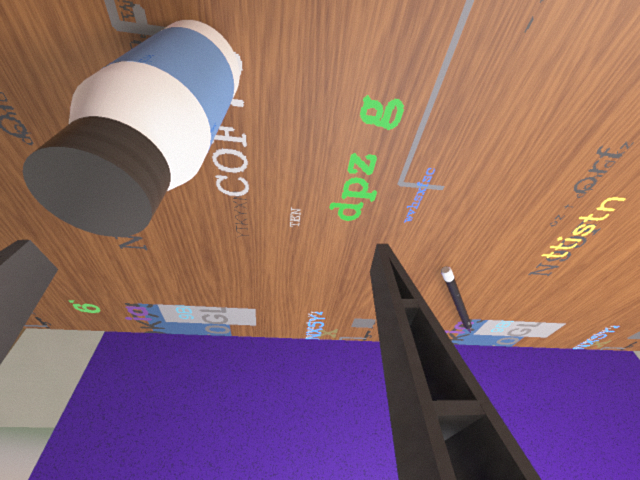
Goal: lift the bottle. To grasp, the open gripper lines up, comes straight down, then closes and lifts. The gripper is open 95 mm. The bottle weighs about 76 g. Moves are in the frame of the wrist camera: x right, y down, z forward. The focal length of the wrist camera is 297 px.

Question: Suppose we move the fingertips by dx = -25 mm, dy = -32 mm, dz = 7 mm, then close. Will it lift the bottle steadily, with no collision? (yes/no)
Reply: yes
